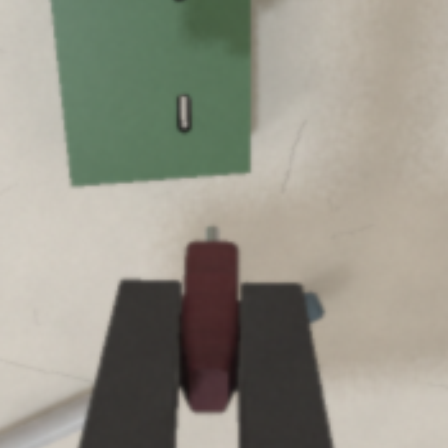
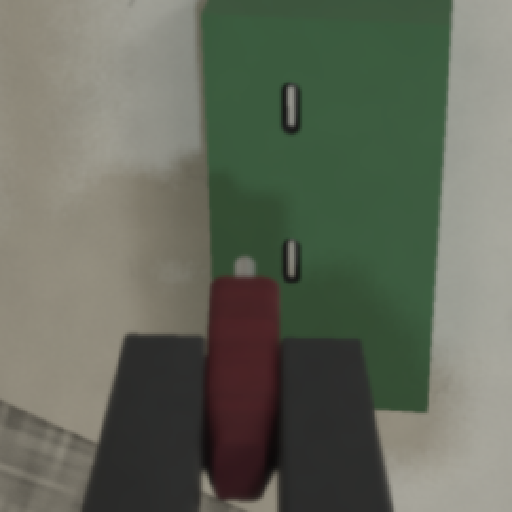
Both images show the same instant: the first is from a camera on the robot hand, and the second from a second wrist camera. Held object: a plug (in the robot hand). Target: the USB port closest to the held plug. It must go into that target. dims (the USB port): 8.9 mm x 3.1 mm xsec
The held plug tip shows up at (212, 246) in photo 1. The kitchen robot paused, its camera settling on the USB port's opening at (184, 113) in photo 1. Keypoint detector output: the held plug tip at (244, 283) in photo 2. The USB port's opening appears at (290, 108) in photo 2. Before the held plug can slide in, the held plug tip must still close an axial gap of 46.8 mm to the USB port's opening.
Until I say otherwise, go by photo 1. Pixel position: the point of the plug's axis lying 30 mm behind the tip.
(208, 371)

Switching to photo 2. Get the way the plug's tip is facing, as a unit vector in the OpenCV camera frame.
[-0.01, -0.52, 0.85]

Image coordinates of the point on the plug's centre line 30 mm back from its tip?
(240, 446)

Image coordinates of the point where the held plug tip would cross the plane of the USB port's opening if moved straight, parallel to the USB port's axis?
(289, 109)

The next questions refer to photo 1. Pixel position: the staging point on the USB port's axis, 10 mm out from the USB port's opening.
(189, 137)

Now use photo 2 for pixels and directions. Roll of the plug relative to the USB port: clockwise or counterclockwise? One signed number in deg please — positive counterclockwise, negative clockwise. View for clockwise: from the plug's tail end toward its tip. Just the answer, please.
-3

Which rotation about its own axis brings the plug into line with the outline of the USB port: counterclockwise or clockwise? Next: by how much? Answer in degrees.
Counterclockwise, 3 deg

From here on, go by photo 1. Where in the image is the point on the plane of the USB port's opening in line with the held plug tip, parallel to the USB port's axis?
(185, 113)

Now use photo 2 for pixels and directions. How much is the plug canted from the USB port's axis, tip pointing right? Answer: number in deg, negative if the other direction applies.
-7

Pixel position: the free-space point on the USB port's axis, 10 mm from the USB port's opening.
(282, 140)

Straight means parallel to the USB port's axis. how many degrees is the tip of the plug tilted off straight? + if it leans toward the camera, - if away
-2°

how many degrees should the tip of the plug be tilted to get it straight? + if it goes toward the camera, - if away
+2°

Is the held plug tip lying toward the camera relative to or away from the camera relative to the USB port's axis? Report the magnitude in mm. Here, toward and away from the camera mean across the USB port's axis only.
Away, 0.2 mm

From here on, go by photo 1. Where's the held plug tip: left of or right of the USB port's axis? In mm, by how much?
Right, 0.2 mm
